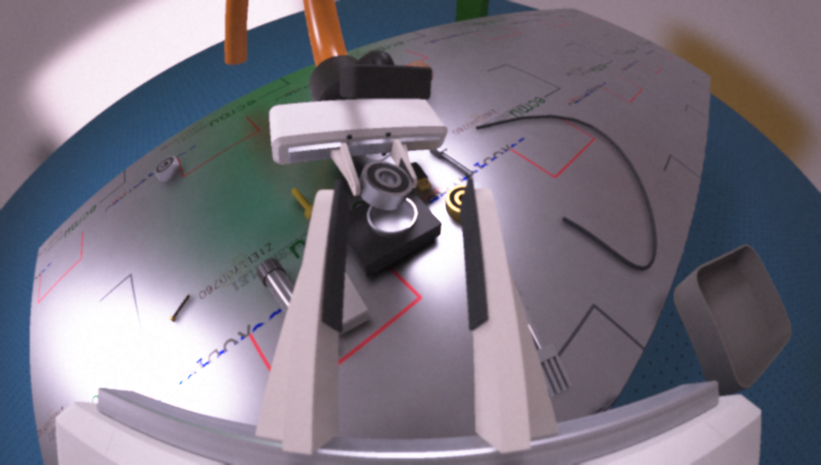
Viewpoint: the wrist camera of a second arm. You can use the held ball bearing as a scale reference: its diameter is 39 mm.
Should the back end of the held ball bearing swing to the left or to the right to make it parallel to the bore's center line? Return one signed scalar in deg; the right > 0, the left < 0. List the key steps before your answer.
Leading end at [382, 191]
10 mm back along its center line: [386, 182]
If it were straight, that would be at [381, 182]
The difference has a component of 5.2 px to the right
At about 1.33 px/mm, that's 5.2 / 1.33 = 3.9 mm
Its back end leans asin(3.9 / 10) = 23° that way, so its leading end points to the left
Answer: -23
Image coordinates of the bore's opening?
[392, 213]
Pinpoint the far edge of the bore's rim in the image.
[390, 196]
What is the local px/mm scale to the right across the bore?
1.2
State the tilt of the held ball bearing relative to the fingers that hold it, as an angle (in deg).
90
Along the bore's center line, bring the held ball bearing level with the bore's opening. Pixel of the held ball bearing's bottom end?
[385, 215]
